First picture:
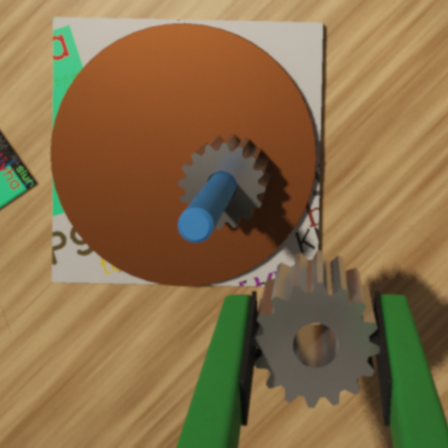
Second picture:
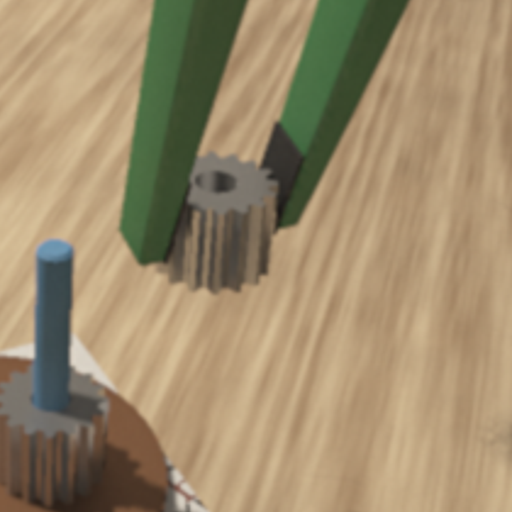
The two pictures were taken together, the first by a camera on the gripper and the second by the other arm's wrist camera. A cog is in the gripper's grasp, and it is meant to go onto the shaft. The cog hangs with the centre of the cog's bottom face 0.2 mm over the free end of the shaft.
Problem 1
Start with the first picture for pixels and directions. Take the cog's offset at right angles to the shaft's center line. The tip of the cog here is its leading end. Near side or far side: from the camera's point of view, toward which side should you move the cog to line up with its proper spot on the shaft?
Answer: Near side
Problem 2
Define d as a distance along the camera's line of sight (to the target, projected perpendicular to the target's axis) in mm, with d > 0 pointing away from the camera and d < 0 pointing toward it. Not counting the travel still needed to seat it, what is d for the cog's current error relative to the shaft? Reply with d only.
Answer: 10.5
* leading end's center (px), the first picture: (315, 305)
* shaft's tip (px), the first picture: (195, 226)
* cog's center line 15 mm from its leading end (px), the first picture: (315, 335)
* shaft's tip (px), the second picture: (55, 247)
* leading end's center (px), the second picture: (210, 259)
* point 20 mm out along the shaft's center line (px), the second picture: (57, 166)
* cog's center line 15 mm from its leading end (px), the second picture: (215, 199)
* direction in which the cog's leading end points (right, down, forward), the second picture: [-0.05, 0.92, 0.38]
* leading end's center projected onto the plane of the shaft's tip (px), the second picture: (210, 260)
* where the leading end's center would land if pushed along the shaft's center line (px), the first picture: (315, 304)
